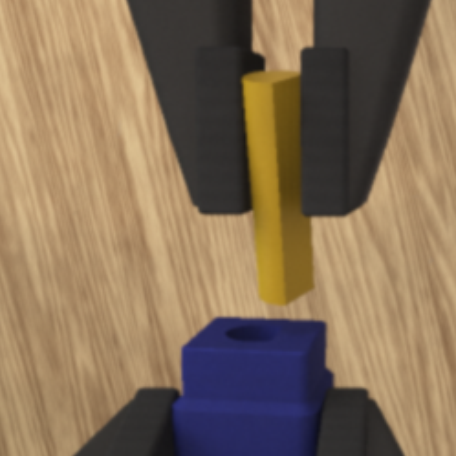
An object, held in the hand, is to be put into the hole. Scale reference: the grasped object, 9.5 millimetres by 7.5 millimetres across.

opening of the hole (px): (257, 332)
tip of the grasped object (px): (287, 293)
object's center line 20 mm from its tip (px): (280, 178)
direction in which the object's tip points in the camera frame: [0.01, 0.93, 0.37]
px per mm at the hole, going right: 6.0
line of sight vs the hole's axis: 75°
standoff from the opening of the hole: 7.2 mm
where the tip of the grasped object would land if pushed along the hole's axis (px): (287, 334)
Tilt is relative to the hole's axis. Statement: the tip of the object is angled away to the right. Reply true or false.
true
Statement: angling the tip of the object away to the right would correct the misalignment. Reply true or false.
false
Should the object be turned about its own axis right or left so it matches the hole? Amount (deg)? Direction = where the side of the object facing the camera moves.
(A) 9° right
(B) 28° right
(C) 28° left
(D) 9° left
B
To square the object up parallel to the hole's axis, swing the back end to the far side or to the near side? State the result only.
far side
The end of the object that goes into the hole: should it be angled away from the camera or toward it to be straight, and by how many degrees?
Toward the camera, 12°
